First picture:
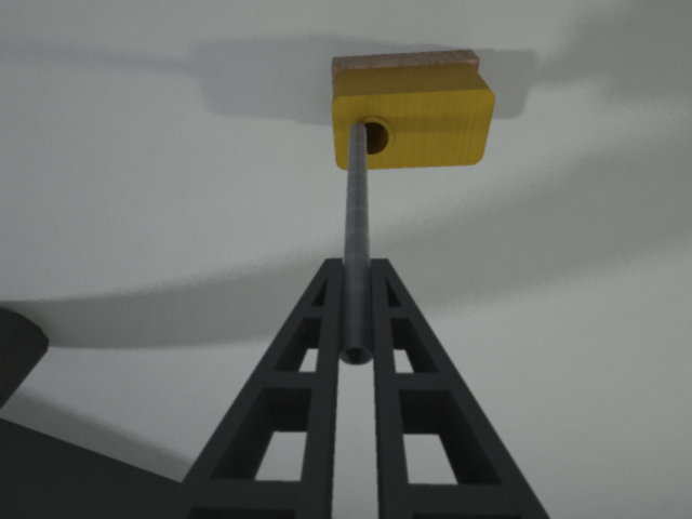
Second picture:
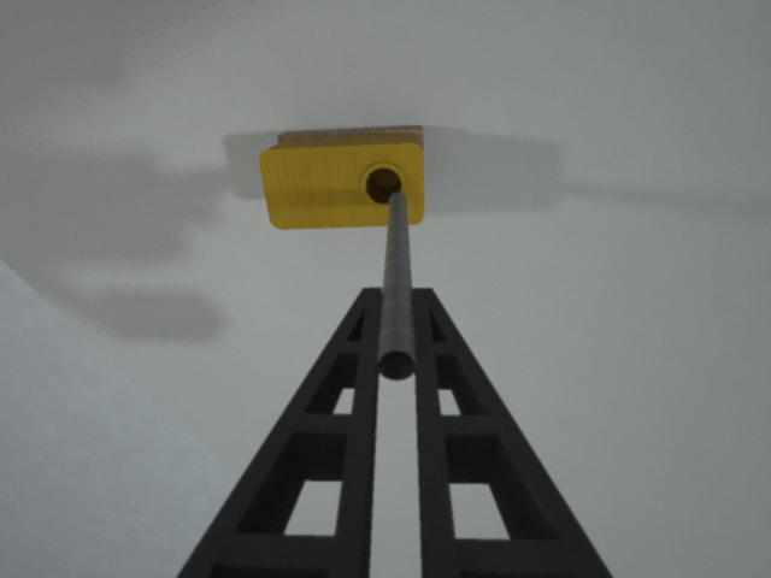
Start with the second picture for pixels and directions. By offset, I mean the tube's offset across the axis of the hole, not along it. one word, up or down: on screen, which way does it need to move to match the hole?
up
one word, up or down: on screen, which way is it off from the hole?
down
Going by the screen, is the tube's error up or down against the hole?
The error is down on the screen.
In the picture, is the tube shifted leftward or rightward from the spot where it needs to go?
It's shifted rightward.
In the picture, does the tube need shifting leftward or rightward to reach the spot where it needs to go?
It needs shifting leftward.
